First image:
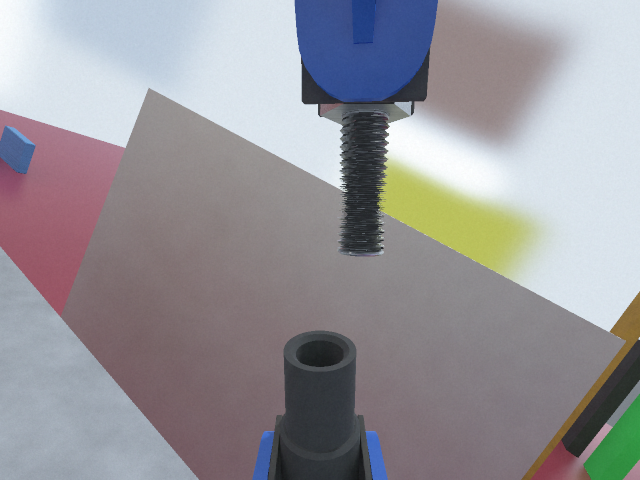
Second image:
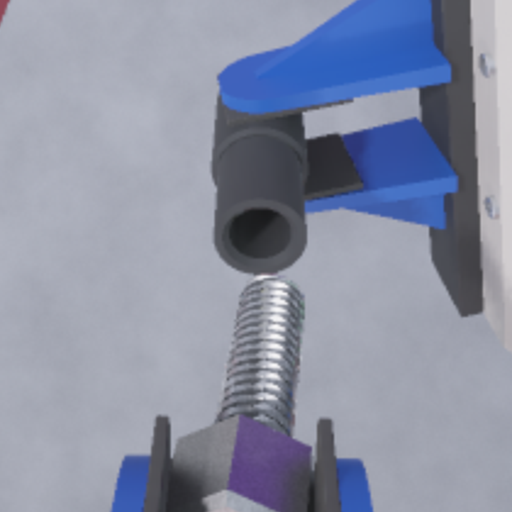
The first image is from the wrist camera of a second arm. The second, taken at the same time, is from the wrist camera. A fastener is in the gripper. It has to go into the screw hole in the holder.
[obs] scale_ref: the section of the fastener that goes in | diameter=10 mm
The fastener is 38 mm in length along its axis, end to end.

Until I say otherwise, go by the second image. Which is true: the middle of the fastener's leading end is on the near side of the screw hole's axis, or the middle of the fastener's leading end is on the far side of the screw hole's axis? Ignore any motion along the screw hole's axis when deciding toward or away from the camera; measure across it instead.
near side
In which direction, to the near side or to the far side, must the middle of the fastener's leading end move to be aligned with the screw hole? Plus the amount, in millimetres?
far side, 8.7 mm
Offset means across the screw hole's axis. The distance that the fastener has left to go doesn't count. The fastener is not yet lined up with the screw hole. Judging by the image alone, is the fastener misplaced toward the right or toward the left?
Toward the right
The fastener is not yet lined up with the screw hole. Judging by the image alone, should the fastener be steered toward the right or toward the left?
Toward the left
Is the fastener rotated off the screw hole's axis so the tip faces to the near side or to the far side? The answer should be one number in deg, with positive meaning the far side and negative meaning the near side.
0
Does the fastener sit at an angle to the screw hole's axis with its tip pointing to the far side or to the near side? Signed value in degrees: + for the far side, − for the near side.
0
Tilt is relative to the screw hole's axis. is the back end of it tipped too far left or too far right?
left
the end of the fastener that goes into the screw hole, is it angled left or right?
right
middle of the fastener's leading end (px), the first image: [360, 253]
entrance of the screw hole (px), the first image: [320, 348]
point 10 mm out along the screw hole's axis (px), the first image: [320, 309]
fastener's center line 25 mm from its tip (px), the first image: [364, 129]
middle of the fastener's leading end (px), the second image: [273, 298]
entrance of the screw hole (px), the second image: [260, 238]
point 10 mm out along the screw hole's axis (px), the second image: [260, 277]
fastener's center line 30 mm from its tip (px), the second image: [244, 488]
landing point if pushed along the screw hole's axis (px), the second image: [270, 197]
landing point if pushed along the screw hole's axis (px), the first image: [357, 356]
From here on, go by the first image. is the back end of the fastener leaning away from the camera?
yes
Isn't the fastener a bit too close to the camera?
Yes
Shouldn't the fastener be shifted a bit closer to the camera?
No
